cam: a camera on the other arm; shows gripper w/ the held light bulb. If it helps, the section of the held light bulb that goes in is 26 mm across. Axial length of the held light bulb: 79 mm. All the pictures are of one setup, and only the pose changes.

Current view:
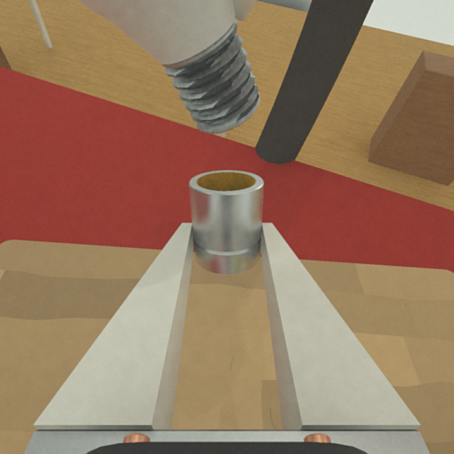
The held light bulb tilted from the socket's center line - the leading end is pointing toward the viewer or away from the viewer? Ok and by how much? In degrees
26 degrees away

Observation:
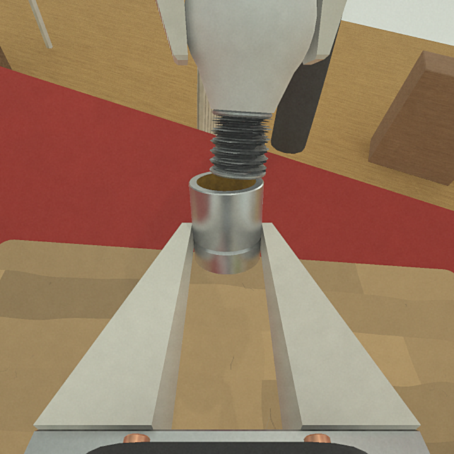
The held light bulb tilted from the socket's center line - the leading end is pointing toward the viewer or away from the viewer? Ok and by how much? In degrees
4 degrees toward

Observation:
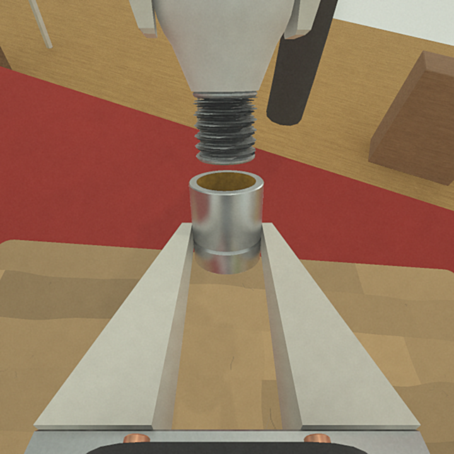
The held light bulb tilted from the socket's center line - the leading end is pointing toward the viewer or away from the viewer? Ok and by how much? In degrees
0 degrees

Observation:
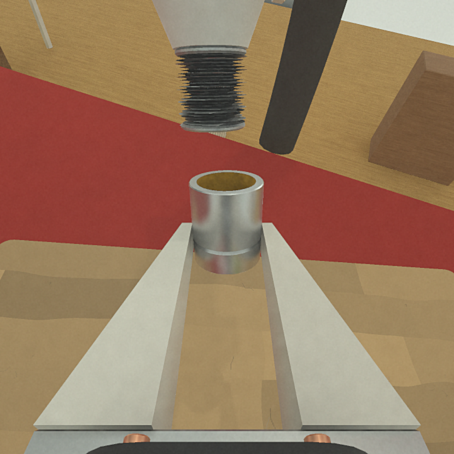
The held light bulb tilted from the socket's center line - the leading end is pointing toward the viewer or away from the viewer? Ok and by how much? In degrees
0 degrees
